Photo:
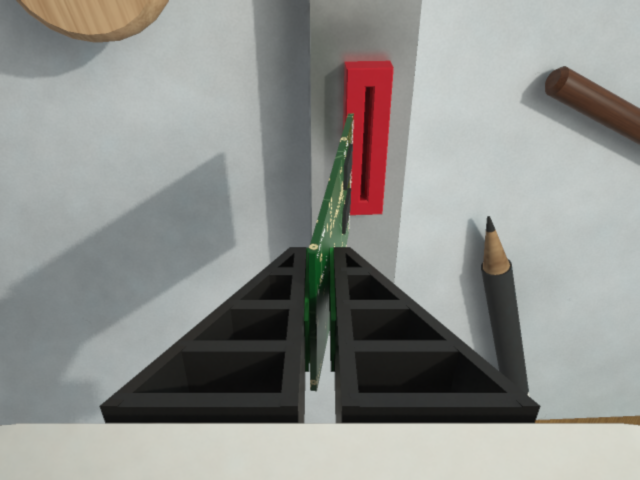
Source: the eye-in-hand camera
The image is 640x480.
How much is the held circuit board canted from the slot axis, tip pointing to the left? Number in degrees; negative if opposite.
-12
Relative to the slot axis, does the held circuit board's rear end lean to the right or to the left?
left
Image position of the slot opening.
(366, 148)
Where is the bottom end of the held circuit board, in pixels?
(348, 175)
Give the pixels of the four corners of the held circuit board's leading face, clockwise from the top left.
(348, 113), (353, 113), (349, 229), (344, 229)
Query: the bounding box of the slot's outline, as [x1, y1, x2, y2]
[360, 87, 373, 201]
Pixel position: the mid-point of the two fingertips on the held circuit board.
(319, 272)
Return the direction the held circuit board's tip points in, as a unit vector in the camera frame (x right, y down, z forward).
[0.16, -0.58, 0.80]
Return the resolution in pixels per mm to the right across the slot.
3.1
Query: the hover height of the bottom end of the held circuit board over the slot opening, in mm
17.6 mm
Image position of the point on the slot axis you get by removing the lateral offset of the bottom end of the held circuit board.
(373, 173)
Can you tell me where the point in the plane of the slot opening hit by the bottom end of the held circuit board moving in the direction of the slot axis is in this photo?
(343, 149)
